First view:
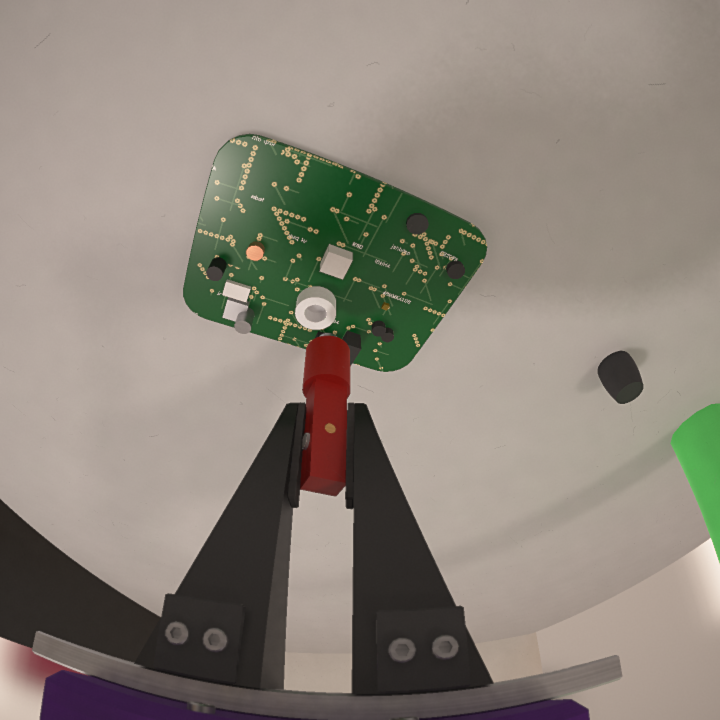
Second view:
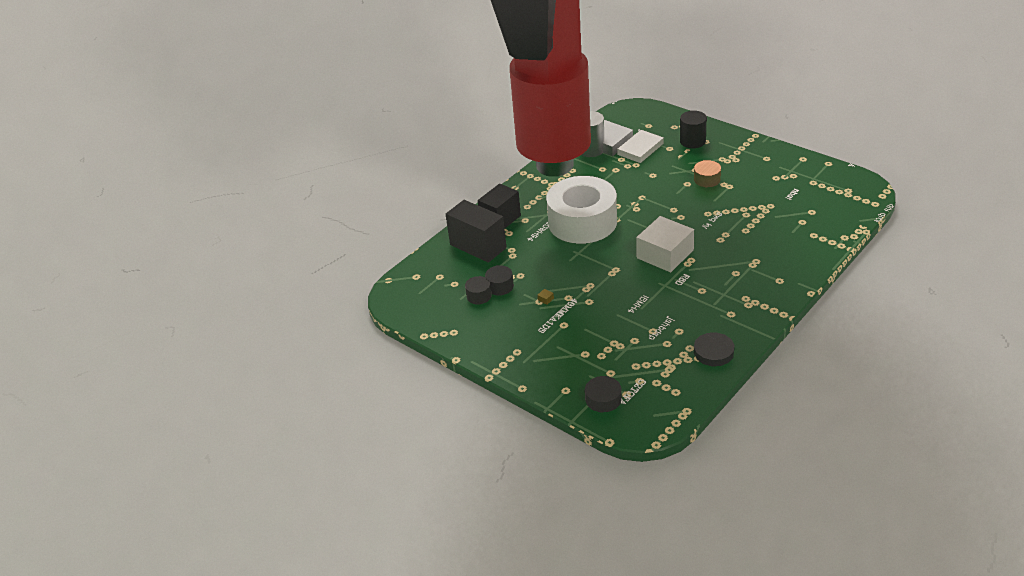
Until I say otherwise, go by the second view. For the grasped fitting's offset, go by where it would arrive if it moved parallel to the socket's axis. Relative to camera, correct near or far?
Far

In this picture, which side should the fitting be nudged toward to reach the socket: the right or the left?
It should be nudged toward the right.

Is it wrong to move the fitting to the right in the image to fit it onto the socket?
No
